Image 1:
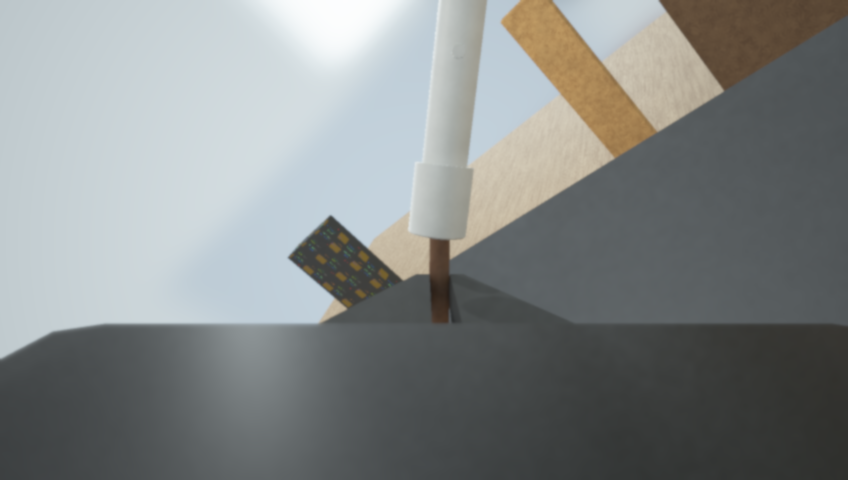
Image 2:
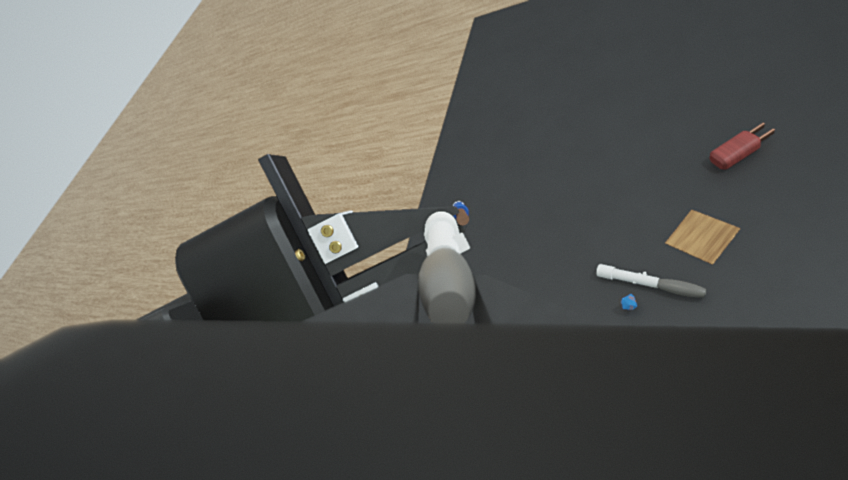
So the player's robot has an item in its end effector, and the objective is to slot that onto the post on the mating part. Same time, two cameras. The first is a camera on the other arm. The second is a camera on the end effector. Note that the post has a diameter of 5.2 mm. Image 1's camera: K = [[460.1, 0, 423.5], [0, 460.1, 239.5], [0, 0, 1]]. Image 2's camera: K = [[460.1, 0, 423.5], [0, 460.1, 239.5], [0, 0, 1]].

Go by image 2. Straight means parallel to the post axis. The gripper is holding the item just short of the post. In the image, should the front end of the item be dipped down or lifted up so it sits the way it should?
down
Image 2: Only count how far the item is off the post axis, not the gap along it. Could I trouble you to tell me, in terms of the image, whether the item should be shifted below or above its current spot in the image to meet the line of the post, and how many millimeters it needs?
Above, 3.4 mm
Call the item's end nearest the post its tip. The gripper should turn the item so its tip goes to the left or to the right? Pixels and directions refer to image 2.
So the tip goes to the right.
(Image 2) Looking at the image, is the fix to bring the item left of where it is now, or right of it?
The fix is to bring it right.
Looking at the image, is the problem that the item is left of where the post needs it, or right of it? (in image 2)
It's left of it.
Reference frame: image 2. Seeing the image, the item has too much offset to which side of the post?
The left
